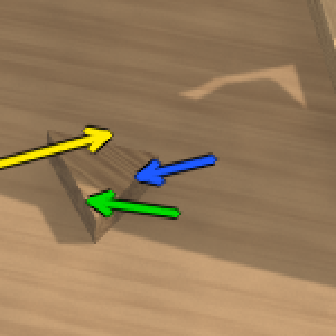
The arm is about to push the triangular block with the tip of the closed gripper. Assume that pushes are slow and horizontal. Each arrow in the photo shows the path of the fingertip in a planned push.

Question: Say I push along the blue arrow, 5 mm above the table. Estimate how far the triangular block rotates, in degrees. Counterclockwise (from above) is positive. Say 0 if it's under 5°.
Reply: 0
